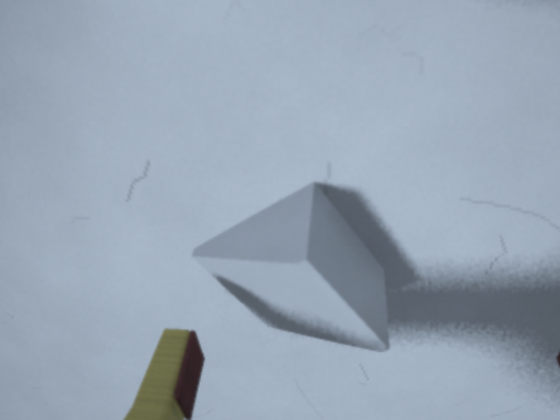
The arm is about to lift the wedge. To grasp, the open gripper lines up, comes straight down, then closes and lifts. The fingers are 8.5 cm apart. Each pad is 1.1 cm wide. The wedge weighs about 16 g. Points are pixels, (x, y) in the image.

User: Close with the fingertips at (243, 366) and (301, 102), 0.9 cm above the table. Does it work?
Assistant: No
